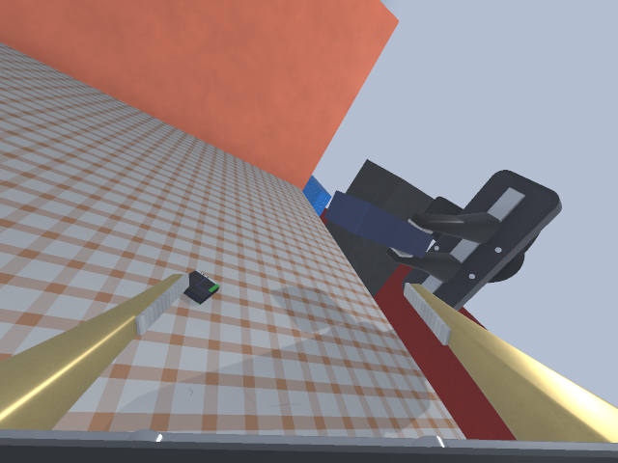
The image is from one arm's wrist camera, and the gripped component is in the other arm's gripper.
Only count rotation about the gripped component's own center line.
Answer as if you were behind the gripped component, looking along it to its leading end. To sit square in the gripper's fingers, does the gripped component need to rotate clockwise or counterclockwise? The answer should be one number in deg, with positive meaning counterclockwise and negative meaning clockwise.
15

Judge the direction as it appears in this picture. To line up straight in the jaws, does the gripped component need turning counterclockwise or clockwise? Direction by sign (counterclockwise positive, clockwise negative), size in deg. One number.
-15
